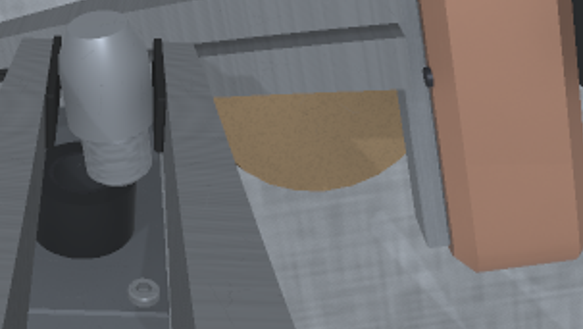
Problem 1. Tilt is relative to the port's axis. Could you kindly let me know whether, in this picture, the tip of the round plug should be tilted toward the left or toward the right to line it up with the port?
The tip should be tilted toward the left.
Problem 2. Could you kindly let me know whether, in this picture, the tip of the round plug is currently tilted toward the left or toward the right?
The tip is tilted toward the right.
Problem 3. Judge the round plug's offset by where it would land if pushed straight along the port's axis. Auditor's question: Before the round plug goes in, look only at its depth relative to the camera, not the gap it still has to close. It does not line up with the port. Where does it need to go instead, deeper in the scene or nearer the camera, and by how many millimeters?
Deeper in the scene, 16.9 mm
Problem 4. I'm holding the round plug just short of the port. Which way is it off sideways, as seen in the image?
Right.
